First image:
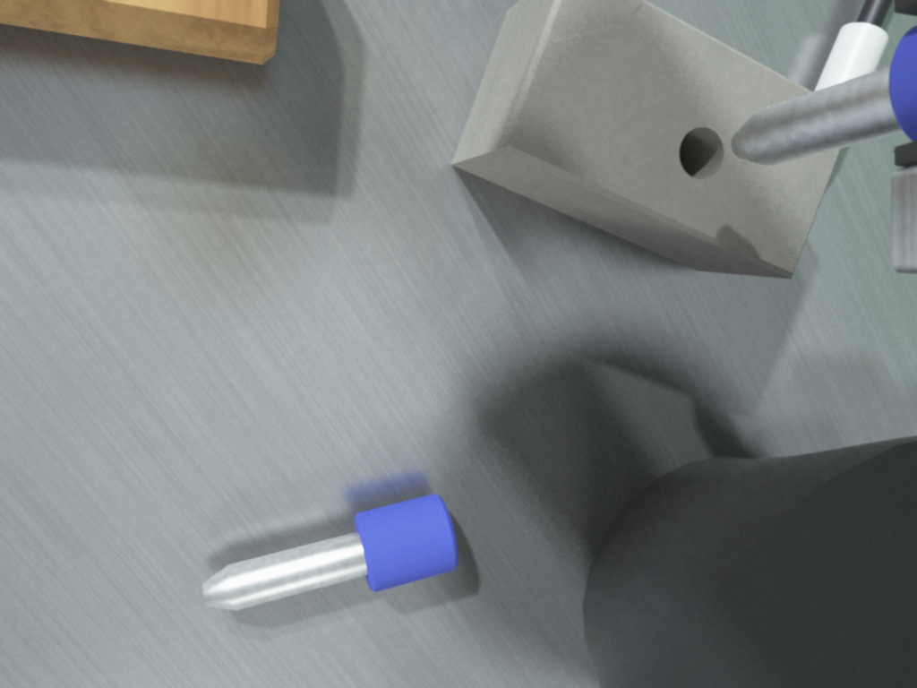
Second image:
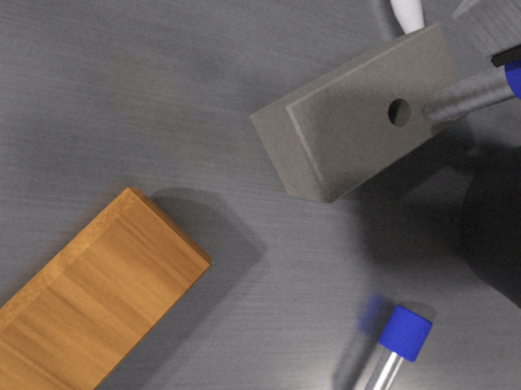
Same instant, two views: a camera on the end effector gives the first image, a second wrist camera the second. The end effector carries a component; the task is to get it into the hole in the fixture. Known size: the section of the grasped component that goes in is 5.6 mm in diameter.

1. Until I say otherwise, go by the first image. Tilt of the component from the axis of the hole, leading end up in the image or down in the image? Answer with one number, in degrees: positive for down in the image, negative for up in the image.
5
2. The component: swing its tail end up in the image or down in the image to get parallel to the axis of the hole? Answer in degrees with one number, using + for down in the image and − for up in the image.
5
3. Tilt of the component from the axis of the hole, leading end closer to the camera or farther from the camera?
closer
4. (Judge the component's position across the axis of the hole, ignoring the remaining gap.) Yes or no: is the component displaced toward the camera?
Yes
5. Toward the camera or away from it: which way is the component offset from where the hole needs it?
Toward
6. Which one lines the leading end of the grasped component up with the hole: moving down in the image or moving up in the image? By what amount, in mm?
down, 0.1 mm
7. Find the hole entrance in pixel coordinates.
(701, 153)
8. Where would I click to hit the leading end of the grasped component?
(741, 145)
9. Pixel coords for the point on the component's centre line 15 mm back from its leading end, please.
(872, 106)
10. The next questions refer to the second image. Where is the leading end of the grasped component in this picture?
(427, 112)
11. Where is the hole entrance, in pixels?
(399, 112)
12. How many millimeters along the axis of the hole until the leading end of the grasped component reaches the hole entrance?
8.5 mm
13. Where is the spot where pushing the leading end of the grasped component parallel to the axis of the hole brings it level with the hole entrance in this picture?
(397, 116)
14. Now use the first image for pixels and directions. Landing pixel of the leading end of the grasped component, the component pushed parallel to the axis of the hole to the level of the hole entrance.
(694, 153)
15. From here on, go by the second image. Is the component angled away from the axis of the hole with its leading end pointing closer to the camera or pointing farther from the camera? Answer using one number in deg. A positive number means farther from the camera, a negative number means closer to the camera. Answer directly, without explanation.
-2
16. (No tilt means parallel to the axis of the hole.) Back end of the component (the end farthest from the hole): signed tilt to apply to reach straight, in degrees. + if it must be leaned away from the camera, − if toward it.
-2°
